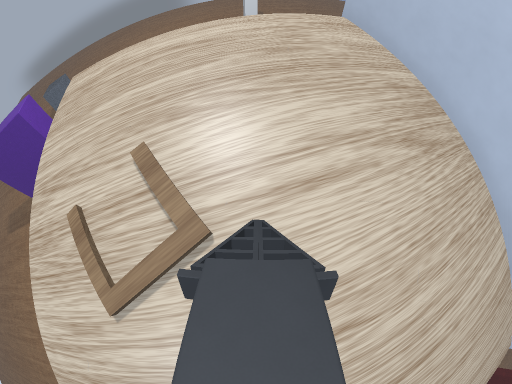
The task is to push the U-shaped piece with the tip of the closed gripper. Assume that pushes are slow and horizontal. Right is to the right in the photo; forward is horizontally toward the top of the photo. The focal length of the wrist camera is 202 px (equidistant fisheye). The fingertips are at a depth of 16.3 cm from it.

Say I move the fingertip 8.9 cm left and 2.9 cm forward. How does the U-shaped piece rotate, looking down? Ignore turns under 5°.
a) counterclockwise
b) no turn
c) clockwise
a

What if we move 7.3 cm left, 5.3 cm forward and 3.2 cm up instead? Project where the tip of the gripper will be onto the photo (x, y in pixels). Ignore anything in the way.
(168, 150)

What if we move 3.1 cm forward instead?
(257, 191)
